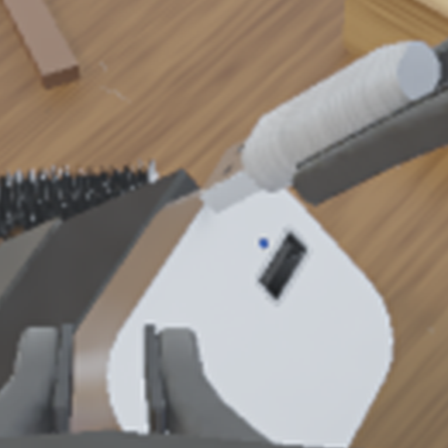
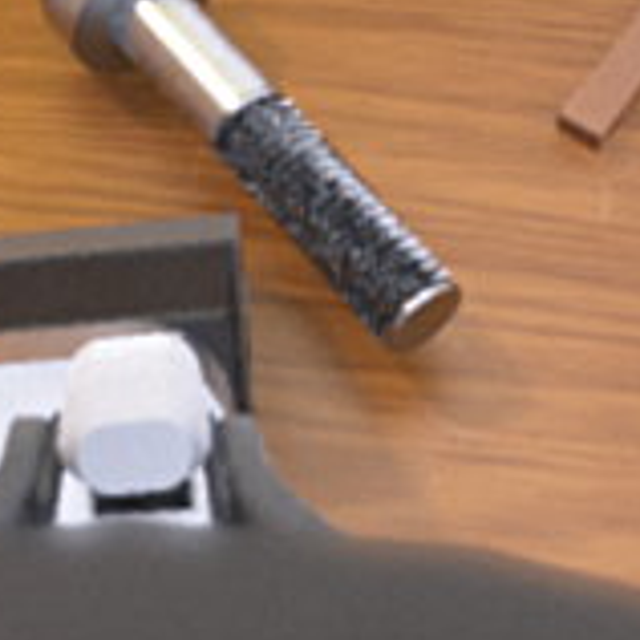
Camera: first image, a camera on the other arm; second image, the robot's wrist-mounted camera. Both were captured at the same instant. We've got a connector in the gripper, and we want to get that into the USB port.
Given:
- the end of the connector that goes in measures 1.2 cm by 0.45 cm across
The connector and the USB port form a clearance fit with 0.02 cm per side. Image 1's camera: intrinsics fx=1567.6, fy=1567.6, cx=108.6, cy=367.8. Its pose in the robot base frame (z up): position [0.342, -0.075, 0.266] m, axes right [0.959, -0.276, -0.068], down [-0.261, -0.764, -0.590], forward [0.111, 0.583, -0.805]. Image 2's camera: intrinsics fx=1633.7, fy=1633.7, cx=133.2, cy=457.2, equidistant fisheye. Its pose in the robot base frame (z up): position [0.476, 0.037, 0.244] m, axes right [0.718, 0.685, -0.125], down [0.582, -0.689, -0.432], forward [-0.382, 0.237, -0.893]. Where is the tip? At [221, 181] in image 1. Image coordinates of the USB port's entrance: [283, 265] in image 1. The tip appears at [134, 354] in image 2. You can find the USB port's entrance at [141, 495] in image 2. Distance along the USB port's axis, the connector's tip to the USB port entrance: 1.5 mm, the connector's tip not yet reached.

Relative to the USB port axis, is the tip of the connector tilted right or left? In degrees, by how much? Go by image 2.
3° left
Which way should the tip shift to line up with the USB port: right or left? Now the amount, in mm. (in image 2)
4.4 mm right
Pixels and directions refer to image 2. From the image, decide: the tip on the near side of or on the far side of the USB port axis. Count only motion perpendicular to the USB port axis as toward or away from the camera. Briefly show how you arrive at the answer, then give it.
Image 2: tip at [134, 354], USB port at [141, 495]
Image 1: tip at [221, 181], USB port at [283, 265]
Let g be the gap along the axis, d the offset away from image 2's camera, and s the offset to the right in image 2
s ≈ -4.4 mm
In image 2 it looks -16.1 mm out along the axis: 0.35 g + 0.93 d + 0.03 s = -16.1
In image 1 it looks -5.1 mm out along the axis: 0.69 g + 0.17 d + 0.7 s = -5.1
Solving: g = 1.4 mm, d = -17.7 mm
Answer: near side
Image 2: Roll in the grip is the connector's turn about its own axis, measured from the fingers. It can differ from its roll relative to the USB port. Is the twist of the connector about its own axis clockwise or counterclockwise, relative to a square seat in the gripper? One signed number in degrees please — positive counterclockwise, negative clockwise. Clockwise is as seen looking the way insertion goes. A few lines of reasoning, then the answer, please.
Across its tip, its midline runs from [83, 359] to [184, 349]
Square in the fingers, that would run from [82, 354] to [185, 354]
So it's rolled about 6° counterclockwise
Answer: +6
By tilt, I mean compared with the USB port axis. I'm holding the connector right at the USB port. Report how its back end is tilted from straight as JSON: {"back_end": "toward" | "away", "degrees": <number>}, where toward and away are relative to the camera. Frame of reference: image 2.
{"back_end": "toward", "degrees": 4}
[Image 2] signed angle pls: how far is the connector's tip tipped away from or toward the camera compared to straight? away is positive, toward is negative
+4°
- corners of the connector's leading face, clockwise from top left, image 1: [227, 148], [245, 167], [216, 215], [197, 195]
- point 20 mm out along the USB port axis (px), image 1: [367, 236]
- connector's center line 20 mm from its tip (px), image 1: [304, 135]
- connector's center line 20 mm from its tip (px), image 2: [134, 394]
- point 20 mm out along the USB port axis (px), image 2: [129, 558]
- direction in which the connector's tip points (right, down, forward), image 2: [0.00, -0.27, 0.96]
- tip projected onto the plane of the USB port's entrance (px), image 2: [134, 351]
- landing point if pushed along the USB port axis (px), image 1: [216, 183]
